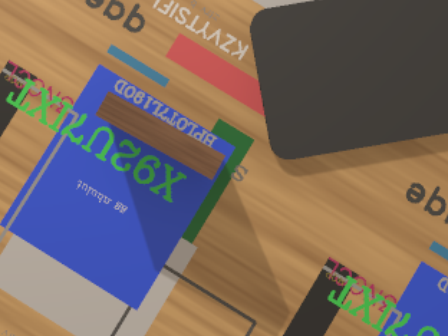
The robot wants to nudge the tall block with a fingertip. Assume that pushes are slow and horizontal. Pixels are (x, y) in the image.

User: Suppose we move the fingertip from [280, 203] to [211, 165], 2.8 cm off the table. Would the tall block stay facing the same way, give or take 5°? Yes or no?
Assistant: Yes
